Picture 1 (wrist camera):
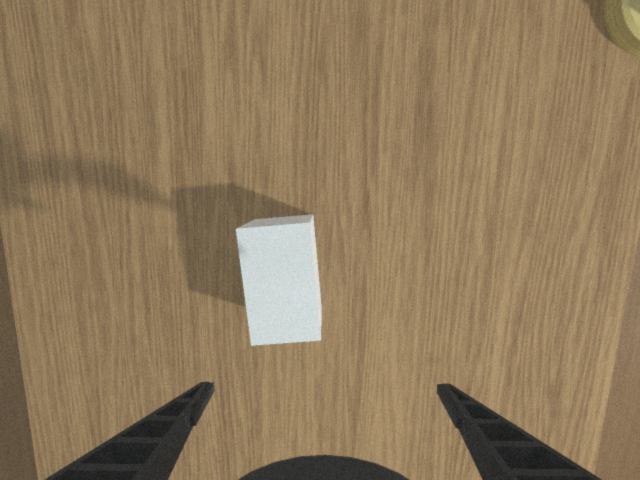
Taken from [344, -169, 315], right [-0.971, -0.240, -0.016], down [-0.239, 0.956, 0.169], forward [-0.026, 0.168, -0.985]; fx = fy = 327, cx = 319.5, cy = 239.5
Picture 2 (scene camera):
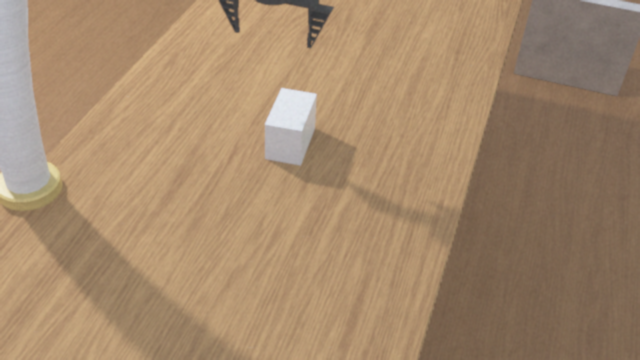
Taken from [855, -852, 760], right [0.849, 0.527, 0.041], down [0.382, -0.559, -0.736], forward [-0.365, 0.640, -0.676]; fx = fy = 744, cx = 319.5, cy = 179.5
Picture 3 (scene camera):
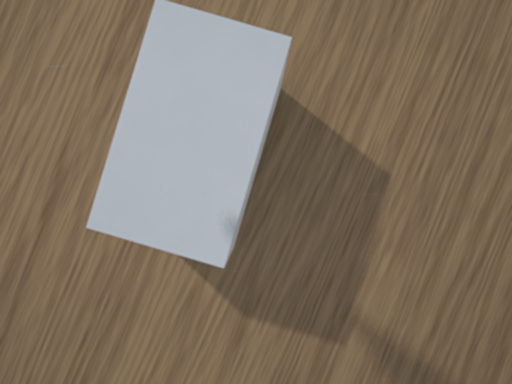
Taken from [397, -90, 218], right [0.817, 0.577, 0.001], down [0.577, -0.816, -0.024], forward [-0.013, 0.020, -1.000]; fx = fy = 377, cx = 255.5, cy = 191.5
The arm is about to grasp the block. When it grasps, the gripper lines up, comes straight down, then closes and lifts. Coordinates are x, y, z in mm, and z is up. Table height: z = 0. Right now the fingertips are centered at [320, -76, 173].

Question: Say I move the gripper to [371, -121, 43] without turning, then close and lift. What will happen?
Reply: It's held firmly, and lifts cleanly.

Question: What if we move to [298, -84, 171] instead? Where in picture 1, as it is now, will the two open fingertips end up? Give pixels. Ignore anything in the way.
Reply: [264, 379] and [484, 381]

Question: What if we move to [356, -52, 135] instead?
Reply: [171, 368] and [346, 370]

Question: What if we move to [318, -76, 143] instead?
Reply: [237, 355] and [423, 356]

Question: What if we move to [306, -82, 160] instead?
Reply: [253, 366] and [460, 367]
